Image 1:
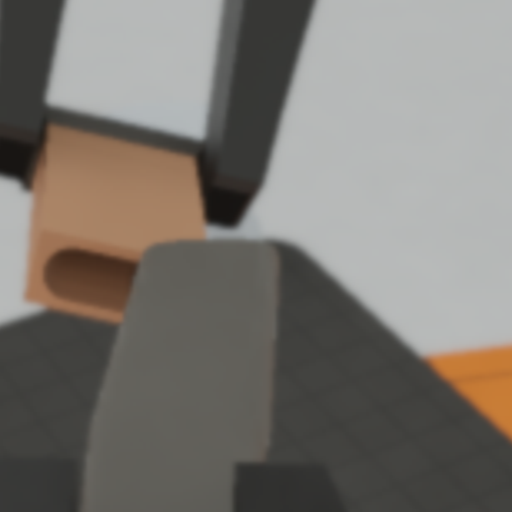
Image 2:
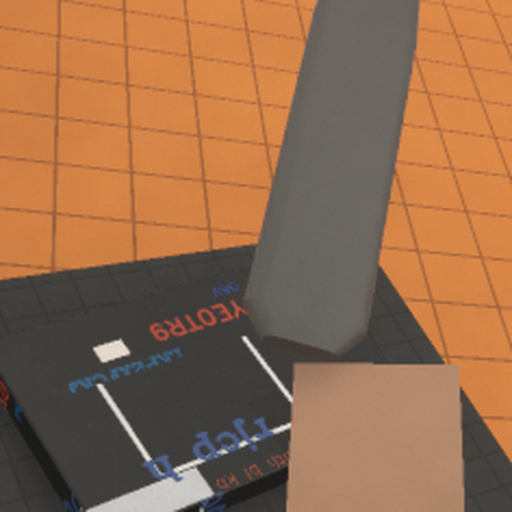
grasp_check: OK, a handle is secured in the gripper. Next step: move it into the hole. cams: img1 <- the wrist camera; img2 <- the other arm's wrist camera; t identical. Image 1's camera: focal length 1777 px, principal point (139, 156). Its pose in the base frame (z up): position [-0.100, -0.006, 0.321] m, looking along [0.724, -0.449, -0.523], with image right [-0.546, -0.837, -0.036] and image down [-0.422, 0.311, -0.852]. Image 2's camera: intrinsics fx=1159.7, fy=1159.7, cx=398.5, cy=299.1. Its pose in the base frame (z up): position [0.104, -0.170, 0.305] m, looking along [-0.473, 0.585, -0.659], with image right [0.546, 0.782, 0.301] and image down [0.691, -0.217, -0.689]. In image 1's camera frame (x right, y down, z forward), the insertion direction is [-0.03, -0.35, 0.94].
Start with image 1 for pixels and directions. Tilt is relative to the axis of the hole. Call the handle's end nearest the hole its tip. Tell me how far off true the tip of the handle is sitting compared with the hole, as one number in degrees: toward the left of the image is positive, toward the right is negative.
-6°

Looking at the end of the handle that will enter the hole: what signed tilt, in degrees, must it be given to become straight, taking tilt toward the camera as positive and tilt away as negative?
6°

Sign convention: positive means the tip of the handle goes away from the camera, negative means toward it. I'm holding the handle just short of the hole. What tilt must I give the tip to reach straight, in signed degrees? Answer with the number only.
-6

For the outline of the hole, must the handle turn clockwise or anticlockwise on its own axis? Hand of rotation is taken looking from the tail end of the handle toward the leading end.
Clockwise

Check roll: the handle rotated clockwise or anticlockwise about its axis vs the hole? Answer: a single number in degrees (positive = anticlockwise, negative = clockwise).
18

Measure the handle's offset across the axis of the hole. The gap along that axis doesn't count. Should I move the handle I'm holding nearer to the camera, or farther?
I should move it farther.

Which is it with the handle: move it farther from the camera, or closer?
Move it farther from the camera, 3.3 mm.

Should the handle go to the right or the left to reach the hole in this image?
The left

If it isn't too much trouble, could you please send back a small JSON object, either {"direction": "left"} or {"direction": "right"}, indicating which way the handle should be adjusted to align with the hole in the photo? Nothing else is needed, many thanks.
{"direction": "left"}
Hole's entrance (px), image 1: (117, 284)
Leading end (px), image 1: (211, 250)
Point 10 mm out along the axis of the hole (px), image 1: (118, 322)
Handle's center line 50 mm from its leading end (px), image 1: (180, 428)
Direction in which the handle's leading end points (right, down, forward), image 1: [0.09, -0.25, 0.96]
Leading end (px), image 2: (299, 348)
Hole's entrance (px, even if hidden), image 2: (376, 383)
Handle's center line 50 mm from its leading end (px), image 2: (363, 39)
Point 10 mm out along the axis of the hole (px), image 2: (377, 315)
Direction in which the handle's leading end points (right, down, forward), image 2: [-0.14, 0.85, -0.51]
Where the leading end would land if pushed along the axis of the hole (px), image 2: (298, 353)
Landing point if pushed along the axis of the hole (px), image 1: (211, 248)
